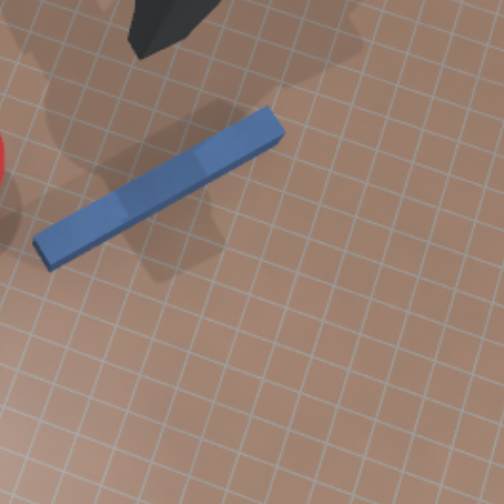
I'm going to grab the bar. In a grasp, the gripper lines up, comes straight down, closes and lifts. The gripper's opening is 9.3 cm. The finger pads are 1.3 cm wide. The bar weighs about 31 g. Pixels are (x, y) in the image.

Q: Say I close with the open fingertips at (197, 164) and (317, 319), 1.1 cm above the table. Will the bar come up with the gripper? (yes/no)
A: no
